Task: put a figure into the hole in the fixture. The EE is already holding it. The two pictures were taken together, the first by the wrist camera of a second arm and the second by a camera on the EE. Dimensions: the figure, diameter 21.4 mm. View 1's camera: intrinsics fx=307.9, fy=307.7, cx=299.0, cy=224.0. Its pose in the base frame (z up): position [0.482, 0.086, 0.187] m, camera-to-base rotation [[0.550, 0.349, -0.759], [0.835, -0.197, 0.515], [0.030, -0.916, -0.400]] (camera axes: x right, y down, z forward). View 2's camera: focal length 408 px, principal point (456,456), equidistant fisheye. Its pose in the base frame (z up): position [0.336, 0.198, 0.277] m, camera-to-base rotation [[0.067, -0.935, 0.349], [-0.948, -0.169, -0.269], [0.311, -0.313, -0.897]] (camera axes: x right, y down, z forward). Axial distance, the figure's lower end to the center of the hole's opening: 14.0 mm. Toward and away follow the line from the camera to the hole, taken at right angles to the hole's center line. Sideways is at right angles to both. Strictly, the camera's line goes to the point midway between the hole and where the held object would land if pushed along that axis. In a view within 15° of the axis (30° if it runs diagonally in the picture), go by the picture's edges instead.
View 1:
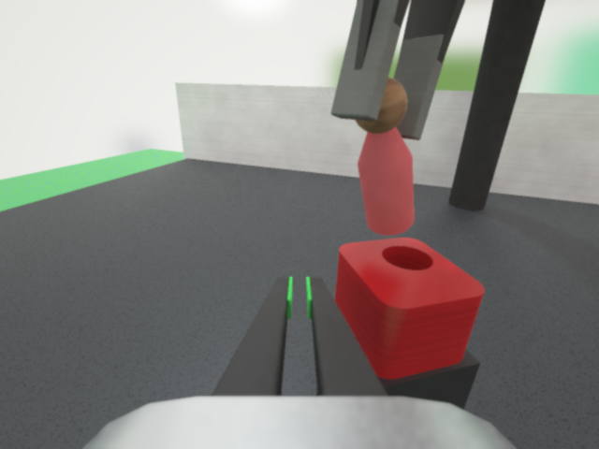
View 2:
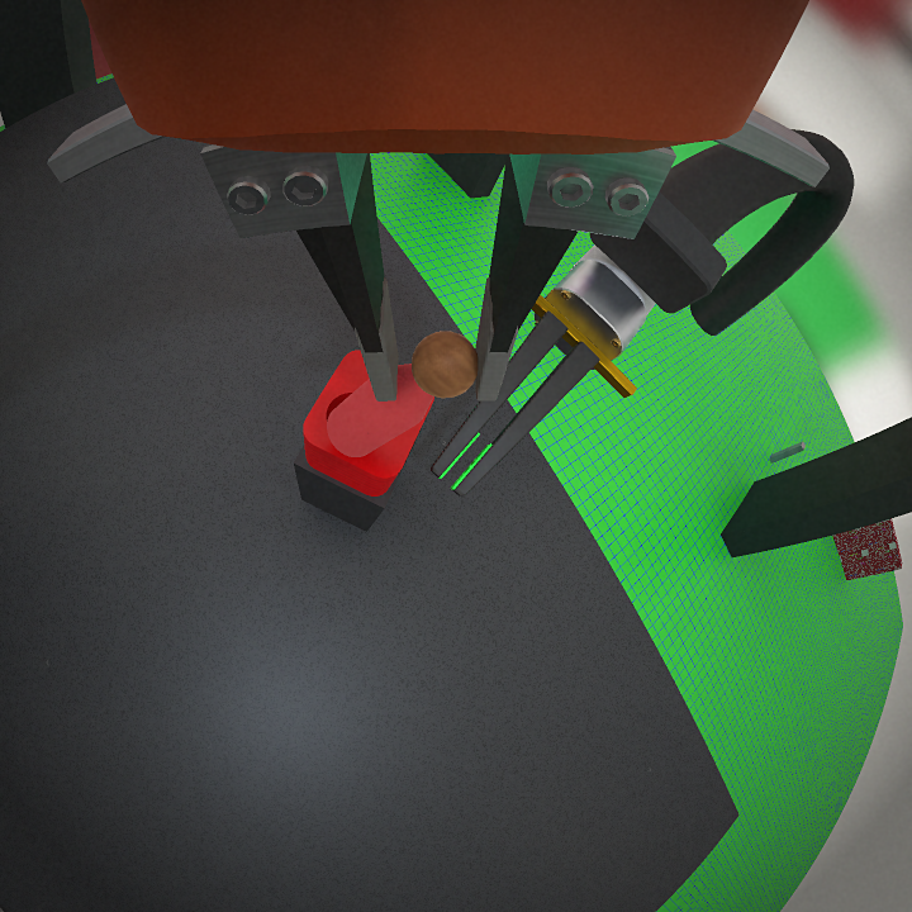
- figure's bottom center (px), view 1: (390,220)
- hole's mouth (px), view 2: (352,416)
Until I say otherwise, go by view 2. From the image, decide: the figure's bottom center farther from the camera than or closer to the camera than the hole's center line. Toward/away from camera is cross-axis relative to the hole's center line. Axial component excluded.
closer
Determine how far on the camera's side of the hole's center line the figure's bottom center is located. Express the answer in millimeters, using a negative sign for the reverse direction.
12
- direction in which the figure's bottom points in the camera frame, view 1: [0.26, 0.73, 0.63]
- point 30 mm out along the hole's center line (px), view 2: (359,382)
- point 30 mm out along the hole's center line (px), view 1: (419,194)
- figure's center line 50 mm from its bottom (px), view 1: (380,119)
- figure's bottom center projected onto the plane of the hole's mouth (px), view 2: (348,443)
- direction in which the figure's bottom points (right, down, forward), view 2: [-0.66, 0.30, 0.69]
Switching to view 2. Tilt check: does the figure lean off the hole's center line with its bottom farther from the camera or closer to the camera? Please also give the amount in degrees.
closer, 6°
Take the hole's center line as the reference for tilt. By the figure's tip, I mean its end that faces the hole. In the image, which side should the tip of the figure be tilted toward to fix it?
Right
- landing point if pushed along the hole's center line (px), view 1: (385,246)
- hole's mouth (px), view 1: (407,257)
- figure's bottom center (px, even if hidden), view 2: (351,431)
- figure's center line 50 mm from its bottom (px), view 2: (433,372)
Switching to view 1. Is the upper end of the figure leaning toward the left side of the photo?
Yes
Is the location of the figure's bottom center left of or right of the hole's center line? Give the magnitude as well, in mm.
left, 10 mm
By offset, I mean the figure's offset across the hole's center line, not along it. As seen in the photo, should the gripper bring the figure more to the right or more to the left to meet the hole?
It should bring it more to the right.
